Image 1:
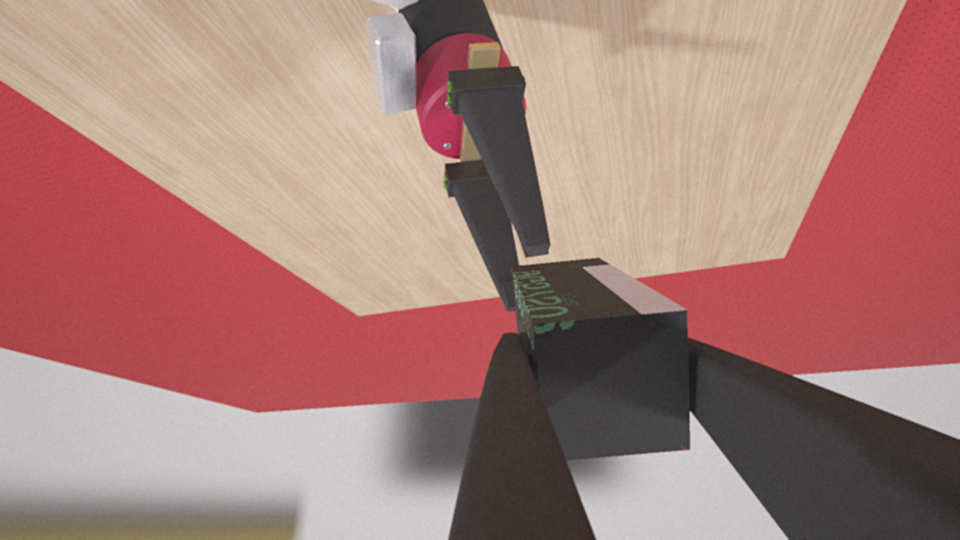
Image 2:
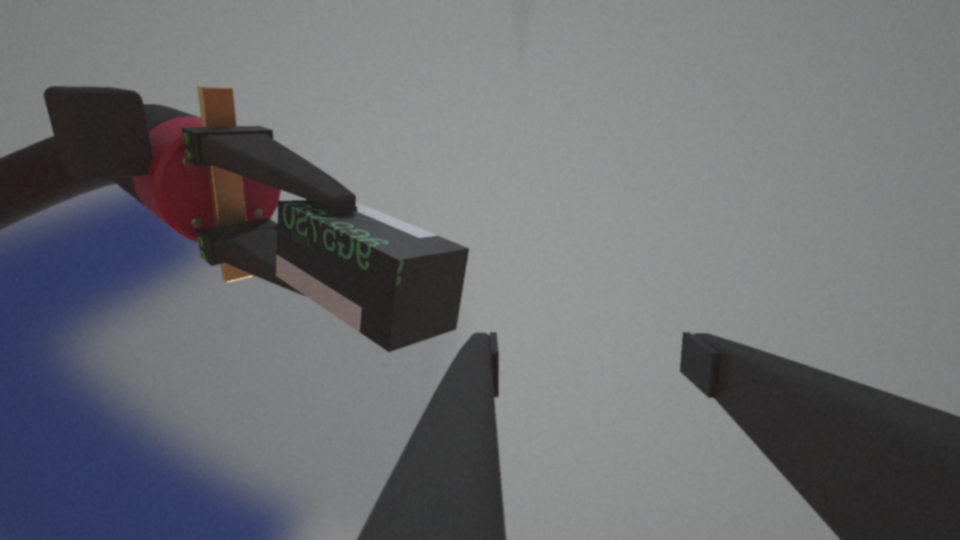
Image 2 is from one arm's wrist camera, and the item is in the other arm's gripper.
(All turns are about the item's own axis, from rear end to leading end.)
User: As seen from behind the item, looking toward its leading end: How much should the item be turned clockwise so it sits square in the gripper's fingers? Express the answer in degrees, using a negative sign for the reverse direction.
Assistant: 6

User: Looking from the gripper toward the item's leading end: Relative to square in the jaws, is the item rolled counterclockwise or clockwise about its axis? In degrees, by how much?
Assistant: Counterclockwise, 6°

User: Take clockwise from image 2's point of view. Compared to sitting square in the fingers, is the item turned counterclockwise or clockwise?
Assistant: Clockwise
